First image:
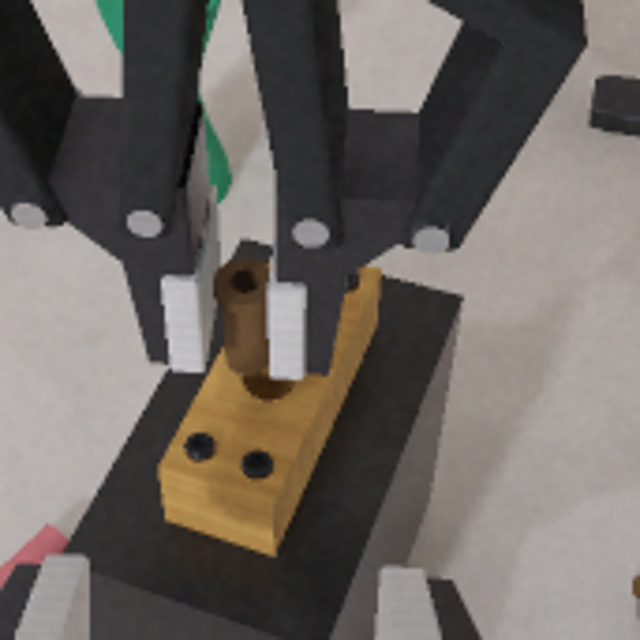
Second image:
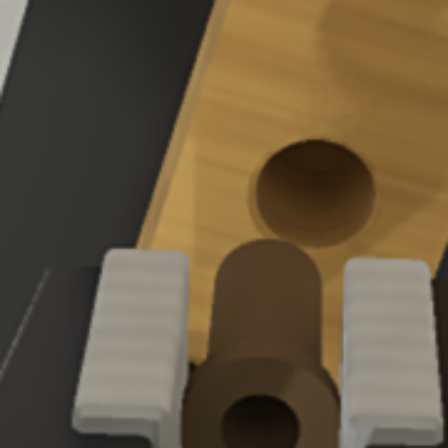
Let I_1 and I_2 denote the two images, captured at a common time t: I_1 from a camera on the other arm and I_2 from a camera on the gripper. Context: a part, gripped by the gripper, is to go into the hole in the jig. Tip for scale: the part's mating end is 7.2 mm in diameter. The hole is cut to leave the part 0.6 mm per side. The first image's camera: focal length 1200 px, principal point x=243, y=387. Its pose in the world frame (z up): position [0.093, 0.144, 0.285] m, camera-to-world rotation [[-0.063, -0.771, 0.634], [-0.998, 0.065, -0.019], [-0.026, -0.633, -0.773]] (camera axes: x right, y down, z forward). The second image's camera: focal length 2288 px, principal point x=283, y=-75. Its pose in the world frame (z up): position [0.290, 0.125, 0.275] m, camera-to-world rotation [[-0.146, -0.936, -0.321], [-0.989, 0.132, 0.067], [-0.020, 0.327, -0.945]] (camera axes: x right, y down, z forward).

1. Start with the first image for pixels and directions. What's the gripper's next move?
Move the part 3.3 mm right and 2.4 mm farther from the camera. Then slide it straight in.
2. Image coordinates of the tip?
x=247, y=358
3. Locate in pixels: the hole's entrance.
x=268, y=378
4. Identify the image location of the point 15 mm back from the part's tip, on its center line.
x=245, y=293
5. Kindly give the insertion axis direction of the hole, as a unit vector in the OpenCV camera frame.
[0.03, 0.63, 0.77]
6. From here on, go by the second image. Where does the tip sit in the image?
x=268, y=287
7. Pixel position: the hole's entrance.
x=315, y=197
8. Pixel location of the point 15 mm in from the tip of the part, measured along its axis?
x=261, y=406
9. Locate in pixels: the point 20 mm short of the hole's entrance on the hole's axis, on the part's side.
x=312, y=341
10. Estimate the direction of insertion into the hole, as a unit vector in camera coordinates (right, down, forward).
[0.02, -0.33, 0.94]
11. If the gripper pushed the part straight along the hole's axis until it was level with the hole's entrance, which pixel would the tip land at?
x=271, y=232
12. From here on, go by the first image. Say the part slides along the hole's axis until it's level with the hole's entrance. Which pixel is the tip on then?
x=249, y=390
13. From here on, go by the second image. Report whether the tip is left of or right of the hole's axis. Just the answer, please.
Left
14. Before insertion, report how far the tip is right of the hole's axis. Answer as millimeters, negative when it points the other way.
-3.0
